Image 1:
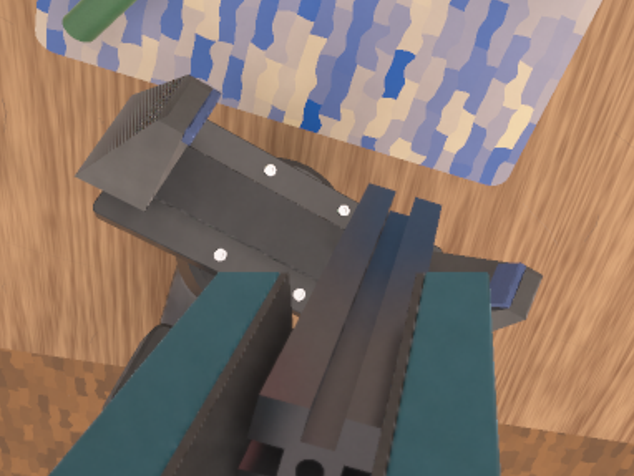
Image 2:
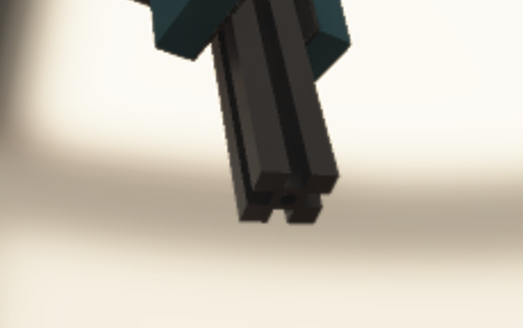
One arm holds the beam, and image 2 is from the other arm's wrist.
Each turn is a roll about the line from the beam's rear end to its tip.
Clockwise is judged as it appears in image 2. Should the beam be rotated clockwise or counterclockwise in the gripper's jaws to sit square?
clockwise
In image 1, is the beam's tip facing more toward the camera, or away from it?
away
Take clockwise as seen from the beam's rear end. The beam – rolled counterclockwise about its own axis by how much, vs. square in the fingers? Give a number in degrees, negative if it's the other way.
-17.8
